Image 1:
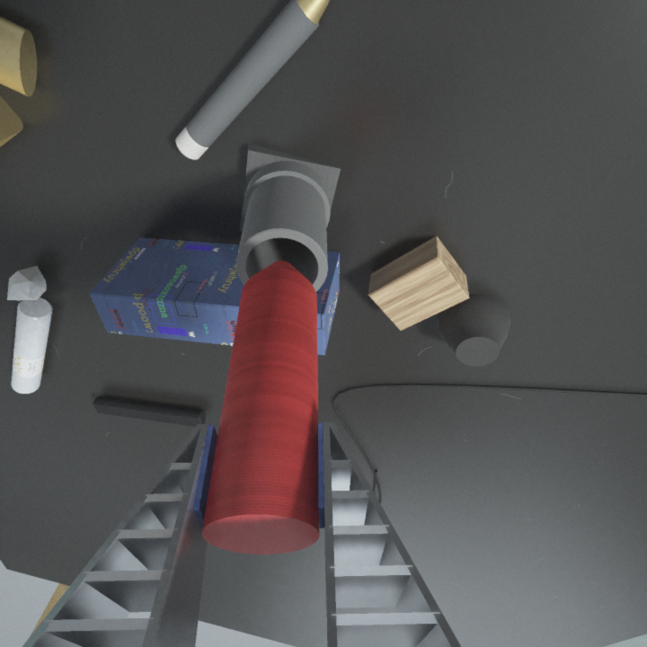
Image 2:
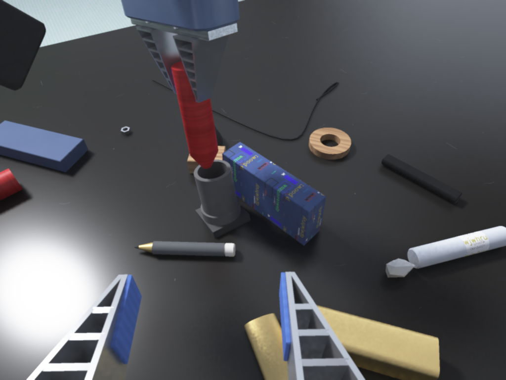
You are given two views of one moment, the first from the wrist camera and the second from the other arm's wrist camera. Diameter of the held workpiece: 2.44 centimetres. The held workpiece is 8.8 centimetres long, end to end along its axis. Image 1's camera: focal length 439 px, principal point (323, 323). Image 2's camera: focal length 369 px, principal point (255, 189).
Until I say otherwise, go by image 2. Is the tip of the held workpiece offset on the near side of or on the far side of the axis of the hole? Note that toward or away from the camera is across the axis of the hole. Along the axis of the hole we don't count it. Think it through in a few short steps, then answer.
Image 2: tip at (206, 166), hole at (212, 169)
Image 1: tip at (281, 269), hole at (282, 268)
Let g be the gap along the axis, d the offset away from image 2's camera, and s the offset to the right in image 2
s ≈ -4.0 mm
In image 2 it looks 4.2 mm out along the axis: 0.83 g + 0.56 d = 4.2
In image 1 it looks -0.2 mm across the axis (right is positive): 0.92 d - 0.4 s = -0.2
Solving: g = 6.4 mm, d = -2.0 mm
=> Near side
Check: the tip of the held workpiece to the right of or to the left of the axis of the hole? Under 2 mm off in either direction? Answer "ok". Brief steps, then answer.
Tip at (206, 166), hole at (212, 169)
Gap along the axis ≈ 6.3 mm
Pushed straight in, it lands at (208, 172)
Its miss has a component of 4.5 px left
Scale that way ≈ 1.14 px/mm
Offset = 4.5 / 1.14 = 3.9 mm
=> Left
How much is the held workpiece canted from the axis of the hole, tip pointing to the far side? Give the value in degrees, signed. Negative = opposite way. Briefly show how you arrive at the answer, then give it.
If it were straight, the held workpiece would be seen about 57° from end-on
It's seen about 58° from end-on
Its back end leans 58 - 57 = 1° to the far side, so its tip points to the near side
=> -1
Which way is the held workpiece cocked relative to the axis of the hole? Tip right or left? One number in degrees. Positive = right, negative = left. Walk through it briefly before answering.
Tip at (206, 166)
50 mm back along its center line: (196, 112)
If it were straight, that would be at (194, 113)
The difference has a component of 2.4 px right
At about 1.28 px/mm, that's 2.4 / 1.28 = 1.9 mm
Its back end leans asin(1.9 / 50) = 2° that way, so its tip points left
=> -2
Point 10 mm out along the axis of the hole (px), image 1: (280, 286)
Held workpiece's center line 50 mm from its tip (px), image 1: (272, 388)
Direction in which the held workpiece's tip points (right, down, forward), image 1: [-0.02, -0.72, 0.69]
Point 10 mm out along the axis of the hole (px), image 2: (210, 160)
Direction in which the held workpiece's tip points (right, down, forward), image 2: [0.08, 0.80, 0.59]
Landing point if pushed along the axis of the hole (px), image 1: (282, 258)
